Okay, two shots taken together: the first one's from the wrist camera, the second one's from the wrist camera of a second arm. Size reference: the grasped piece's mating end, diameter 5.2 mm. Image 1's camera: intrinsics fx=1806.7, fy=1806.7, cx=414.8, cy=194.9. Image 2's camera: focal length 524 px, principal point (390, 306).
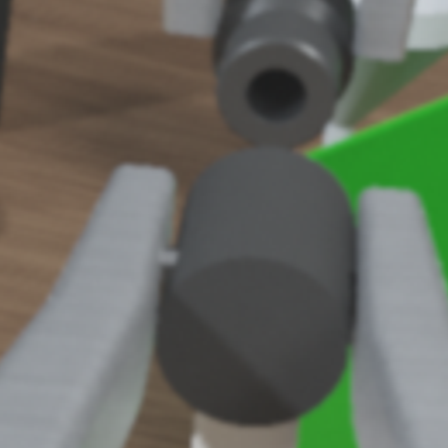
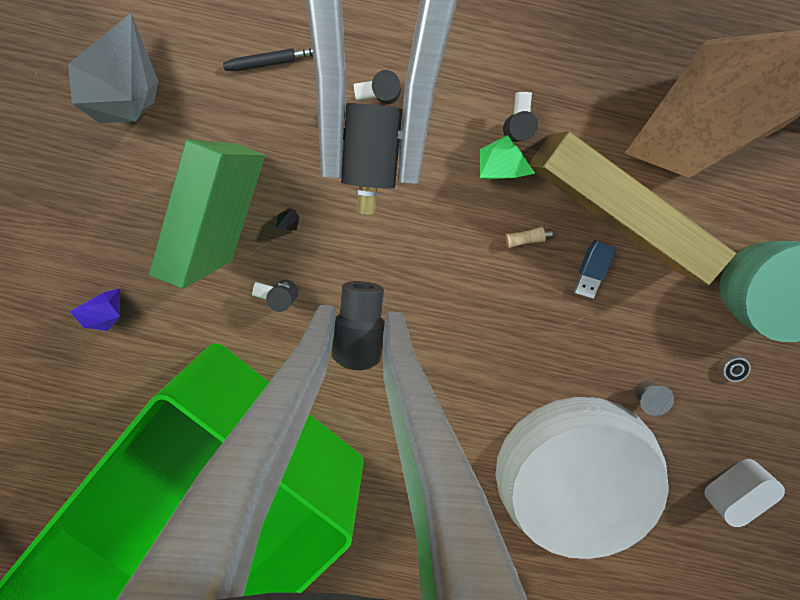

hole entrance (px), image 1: (276, 96)
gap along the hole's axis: 21.0 mm
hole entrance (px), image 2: (363, 286)
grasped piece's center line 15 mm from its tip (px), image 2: (370, 157)
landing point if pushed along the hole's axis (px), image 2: (359, 286)
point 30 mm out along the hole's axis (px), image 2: (373, 180)
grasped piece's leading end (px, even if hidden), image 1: (274, 187)
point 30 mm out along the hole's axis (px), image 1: (252, 232)
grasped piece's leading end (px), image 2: (365, 213)
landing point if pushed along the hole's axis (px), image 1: (288, 96)
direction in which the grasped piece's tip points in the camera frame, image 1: [-0.01, -0.43, 0.90]
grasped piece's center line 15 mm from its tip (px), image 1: (263, 265)
